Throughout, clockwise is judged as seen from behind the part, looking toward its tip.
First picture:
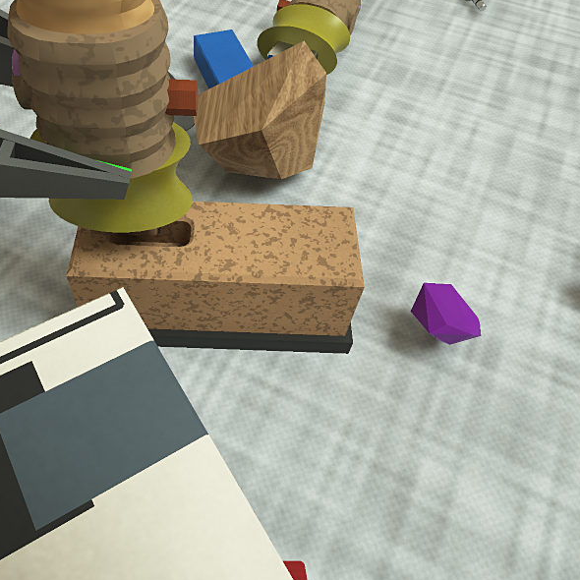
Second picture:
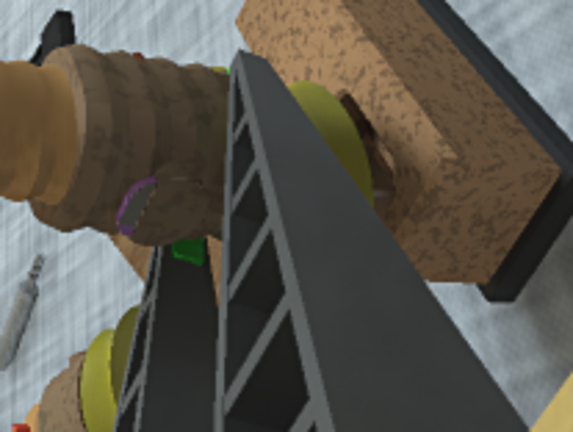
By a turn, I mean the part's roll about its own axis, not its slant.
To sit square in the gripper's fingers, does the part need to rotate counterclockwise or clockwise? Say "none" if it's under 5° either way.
none
